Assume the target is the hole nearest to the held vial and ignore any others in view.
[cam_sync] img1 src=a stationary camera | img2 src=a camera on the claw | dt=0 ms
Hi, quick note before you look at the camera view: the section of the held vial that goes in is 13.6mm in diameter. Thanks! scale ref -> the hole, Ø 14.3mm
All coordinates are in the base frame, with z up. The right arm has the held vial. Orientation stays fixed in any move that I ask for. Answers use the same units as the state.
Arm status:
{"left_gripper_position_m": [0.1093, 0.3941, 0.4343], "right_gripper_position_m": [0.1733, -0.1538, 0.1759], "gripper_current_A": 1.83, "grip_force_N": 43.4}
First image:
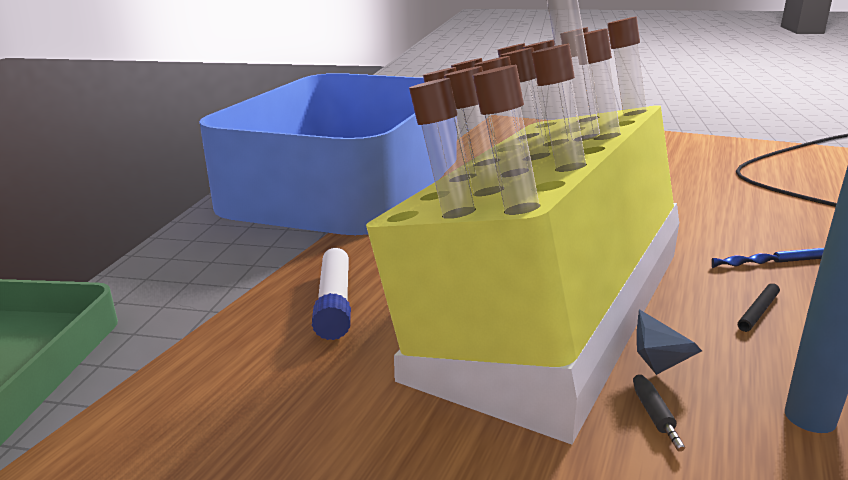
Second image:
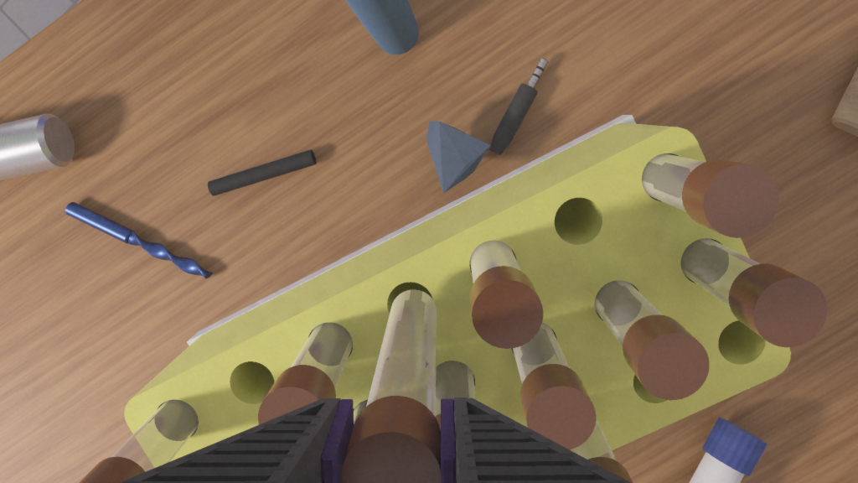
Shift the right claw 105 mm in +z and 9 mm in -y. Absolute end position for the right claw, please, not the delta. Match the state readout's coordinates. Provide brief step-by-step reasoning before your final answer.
Now at [0.1733, -0.1538, 0.1759]
Move by [0.0000, -0.0090, 0.1050]
x: 0.1733 + 0.0000 = 0.1733
y: -0.1538 - 0.0090 = -0.1628
z: 0.1759 + 0.1050 = 0.2809
=> [0.1733, -0.1628, 0.2809]
